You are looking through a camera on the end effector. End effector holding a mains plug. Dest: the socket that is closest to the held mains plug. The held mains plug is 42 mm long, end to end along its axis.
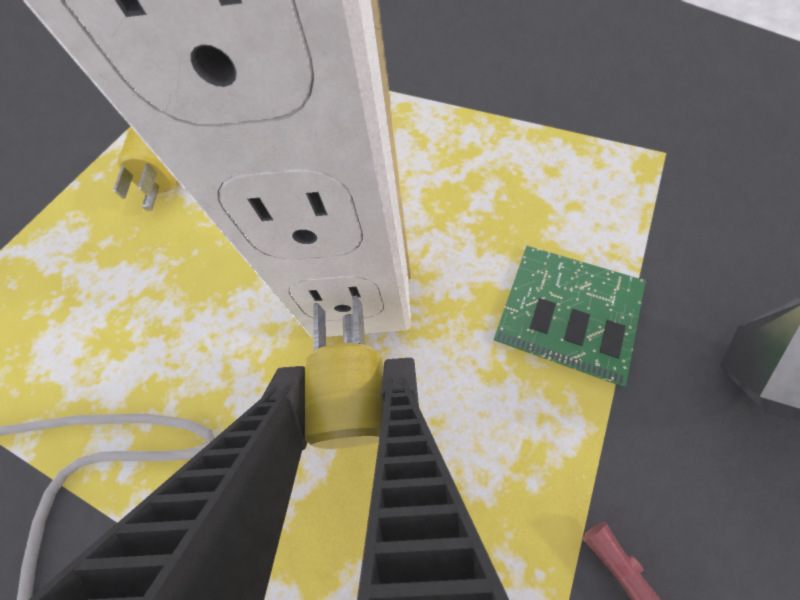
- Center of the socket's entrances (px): [338, 301]
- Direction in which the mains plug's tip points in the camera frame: [-0.12, -0.89, 0.44]
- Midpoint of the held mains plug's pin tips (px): [343, 309]
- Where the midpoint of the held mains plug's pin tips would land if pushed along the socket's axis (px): [343, 301]
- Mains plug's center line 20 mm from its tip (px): [346, 367]

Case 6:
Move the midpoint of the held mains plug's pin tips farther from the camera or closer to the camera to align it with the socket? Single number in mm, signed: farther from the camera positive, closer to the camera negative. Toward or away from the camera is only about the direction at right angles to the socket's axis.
-0.5

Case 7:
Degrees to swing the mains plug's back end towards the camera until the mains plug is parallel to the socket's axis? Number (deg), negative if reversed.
-1

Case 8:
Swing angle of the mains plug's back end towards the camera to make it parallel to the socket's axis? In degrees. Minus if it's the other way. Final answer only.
-1
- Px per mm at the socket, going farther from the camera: 1.3
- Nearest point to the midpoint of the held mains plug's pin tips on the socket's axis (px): [338, 308]

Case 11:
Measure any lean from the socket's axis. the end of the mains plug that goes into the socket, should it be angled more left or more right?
right

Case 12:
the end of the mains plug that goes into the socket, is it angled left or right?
left

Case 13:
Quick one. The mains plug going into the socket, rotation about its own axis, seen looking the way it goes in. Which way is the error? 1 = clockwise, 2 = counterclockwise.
2

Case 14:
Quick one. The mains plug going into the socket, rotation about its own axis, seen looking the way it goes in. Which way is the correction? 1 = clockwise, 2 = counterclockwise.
1
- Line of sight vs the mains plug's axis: 64°

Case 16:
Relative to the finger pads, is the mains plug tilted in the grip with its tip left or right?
Left
